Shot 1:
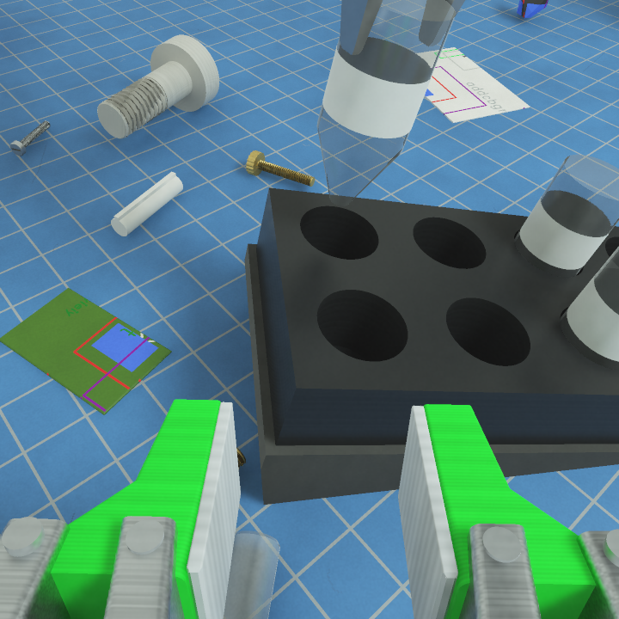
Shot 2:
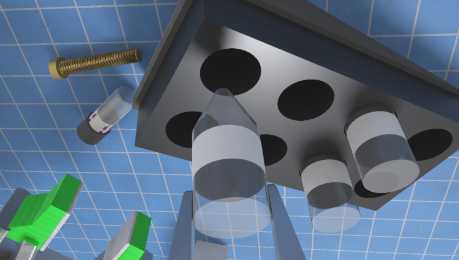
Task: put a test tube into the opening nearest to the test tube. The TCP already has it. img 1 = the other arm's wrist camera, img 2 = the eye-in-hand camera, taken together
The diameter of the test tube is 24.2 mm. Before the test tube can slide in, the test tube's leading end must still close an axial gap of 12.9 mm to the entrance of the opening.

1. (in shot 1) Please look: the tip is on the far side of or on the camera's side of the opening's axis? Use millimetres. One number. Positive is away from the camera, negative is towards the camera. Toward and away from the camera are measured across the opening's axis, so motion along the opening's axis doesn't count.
-2.6
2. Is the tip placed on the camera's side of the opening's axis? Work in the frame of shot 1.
Yes
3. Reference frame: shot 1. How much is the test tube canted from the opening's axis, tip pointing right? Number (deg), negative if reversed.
0
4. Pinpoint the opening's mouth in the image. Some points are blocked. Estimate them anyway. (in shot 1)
[339, 231]
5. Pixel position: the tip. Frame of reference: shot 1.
[339, 199]
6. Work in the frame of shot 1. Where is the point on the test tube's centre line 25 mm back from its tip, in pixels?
[364, 124]
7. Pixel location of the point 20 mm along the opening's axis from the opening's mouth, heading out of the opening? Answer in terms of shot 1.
[357, 179]
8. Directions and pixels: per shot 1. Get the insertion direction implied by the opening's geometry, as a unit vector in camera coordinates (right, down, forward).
[-0.22, 0.67, 0.71]
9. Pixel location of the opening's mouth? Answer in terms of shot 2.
[230, 73]
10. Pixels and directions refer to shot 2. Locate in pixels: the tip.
[222, 93]
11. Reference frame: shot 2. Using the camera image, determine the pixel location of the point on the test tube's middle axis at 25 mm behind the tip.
[226, 141]
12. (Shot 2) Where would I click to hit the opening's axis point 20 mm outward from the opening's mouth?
[233, 107]
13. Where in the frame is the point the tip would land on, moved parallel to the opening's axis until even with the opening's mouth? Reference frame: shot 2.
[220, 72]
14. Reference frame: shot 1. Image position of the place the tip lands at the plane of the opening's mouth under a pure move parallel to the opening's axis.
[328, 233]
